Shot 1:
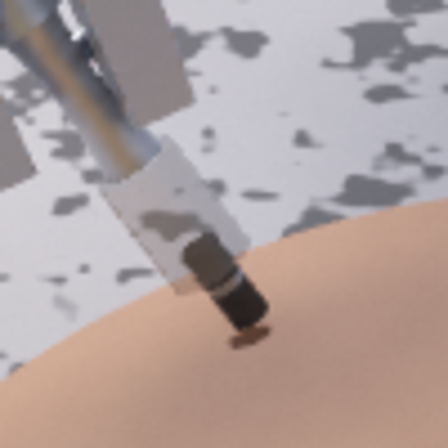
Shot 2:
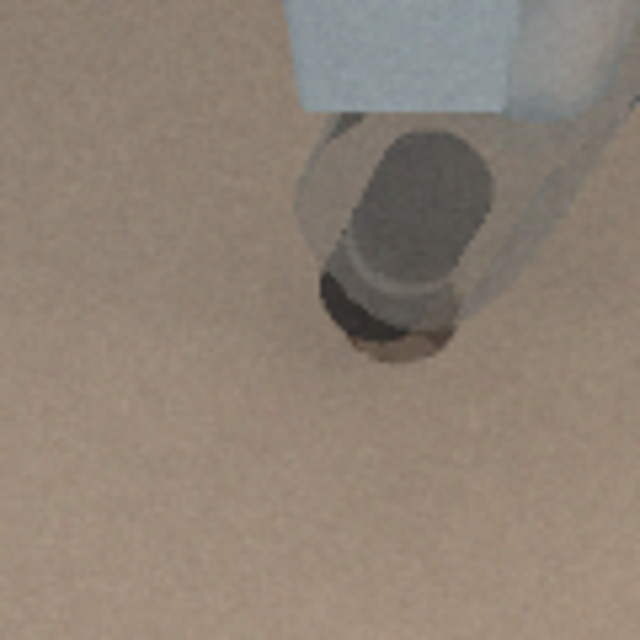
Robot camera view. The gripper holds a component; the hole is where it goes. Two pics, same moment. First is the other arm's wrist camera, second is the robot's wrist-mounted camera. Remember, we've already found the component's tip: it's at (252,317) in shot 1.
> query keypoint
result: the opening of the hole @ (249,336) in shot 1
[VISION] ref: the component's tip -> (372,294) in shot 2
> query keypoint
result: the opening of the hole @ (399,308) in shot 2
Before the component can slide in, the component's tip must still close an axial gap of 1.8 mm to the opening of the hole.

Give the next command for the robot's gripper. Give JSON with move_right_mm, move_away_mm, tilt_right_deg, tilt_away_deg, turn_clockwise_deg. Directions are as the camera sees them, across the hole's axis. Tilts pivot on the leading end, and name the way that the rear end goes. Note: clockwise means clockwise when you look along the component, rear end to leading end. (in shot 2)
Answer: {"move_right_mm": 1.1, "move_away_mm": 0.3, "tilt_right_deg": -13, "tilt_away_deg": 0, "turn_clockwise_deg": 0}
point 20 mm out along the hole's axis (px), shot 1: (178,176)
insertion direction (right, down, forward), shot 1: [0.41, 0.90, 0.13]
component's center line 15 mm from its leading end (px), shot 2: (468,126)
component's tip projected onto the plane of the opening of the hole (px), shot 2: (372,312)
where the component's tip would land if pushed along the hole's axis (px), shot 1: (258,331)
